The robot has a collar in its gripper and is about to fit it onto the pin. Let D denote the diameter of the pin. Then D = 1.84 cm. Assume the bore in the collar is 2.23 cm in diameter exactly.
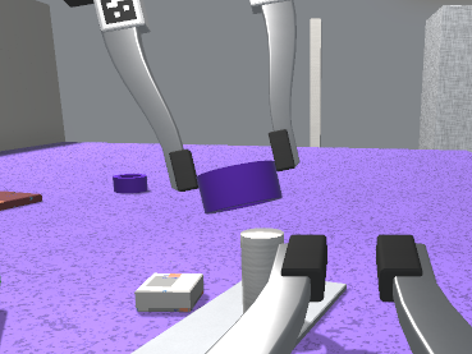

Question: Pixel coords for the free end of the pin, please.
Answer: [262, 233]
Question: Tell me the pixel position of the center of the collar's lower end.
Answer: [244, 206]
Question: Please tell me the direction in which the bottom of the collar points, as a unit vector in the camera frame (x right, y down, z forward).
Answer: [0.22, 0.97, 0.06]
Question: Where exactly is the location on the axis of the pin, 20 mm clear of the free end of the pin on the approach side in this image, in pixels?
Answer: [261, 187]
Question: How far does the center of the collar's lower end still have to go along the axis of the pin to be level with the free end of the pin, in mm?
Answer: 11.9 mm
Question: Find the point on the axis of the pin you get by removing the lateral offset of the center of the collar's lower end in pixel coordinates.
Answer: [261, 206]
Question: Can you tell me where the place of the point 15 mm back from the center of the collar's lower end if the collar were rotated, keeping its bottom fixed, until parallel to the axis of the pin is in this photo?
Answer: [243, 170]
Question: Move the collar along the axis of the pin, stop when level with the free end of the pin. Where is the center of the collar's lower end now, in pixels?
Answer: [245, 233]
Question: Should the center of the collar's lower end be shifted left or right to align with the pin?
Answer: Right
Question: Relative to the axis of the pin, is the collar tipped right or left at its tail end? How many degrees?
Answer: Left, 11°
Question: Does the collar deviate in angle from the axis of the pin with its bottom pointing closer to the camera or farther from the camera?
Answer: Closer
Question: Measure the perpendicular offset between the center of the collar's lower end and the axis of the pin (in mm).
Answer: 7.1 mm
